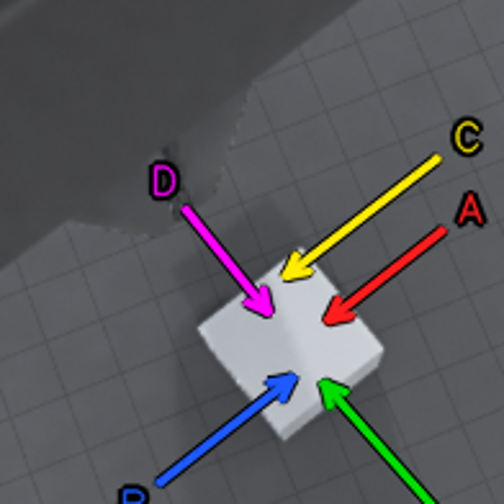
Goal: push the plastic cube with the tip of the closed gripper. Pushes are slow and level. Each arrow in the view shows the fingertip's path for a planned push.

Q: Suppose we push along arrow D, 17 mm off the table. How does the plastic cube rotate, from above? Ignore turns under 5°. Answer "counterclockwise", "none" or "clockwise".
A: none
